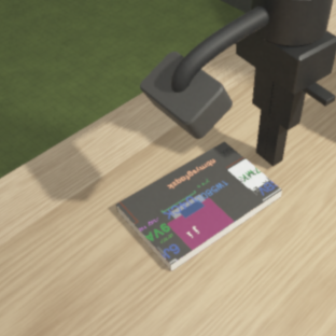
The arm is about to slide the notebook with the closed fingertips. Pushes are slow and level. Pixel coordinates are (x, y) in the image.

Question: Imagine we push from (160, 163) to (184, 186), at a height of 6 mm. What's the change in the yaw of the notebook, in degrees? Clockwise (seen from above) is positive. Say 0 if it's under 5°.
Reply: 0
